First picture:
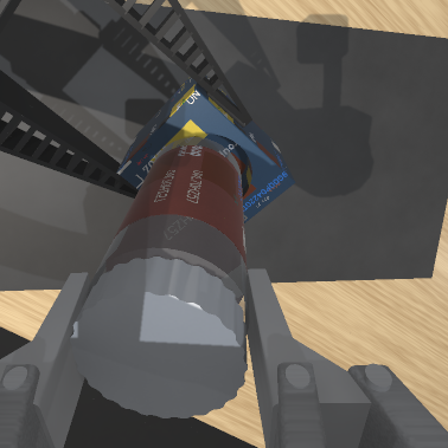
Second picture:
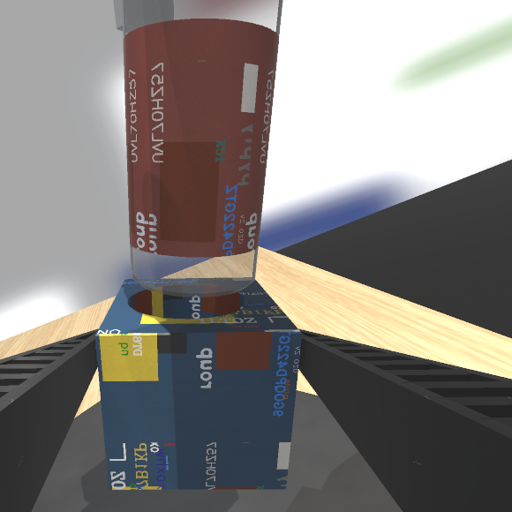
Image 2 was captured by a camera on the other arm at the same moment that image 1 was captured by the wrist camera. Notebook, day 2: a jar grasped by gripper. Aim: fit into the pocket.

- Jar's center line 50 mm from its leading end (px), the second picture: [197, 128]
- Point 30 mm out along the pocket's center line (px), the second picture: [186, 221]
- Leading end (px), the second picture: [192, 278]
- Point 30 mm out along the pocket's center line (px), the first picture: [208, 204]

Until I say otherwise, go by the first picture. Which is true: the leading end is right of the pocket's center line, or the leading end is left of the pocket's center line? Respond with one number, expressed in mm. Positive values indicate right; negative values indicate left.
-6.2

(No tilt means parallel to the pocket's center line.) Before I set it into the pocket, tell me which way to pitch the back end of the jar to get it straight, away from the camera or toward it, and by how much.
Away from the camera by 2°

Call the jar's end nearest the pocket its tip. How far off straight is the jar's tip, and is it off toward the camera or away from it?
2°, away from the camera

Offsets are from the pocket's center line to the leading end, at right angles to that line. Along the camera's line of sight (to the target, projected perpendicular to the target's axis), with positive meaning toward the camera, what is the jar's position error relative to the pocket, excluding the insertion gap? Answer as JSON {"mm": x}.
{"mm": 3.3}

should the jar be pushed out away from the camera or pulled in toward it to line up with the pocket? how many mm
pushed out away from the camera, 3.3 mm
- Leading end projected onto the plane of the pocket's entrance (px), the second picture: [192, 304]

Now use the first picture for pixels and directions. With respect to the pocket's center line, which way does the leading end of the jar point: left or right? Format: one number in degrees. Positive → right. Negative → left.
4
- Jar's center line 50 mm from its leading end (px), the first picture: [183, 234]
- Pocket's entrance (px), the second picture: [186, 299]
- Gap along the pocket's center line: 10.1 mm
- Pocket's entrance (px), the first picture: [207, 175]
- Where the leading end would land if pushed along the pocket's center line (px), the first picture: [196, 169]
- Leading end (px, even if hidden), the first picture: [196, 178]

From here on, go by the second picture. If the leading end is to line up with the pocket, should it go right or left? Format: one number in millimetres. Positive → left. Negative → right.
2.1

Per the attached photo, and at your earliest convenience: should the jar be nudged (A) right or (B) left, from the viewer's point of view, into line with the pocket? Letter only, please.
B
